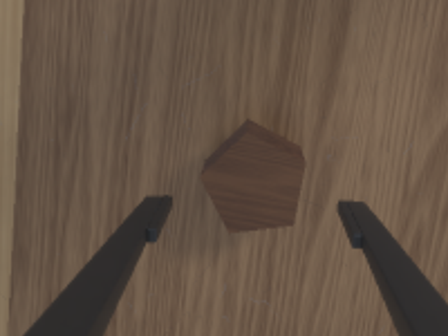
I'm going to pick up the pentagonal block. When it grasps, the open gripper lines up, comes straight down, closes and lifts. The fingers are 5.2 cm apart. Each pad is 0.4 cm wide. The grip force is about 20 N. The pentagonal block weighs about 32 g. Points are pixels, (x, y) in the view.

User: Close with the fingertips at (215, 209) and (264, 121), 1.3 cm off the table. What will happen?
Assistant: It's held firmly, and lifts cleanly.
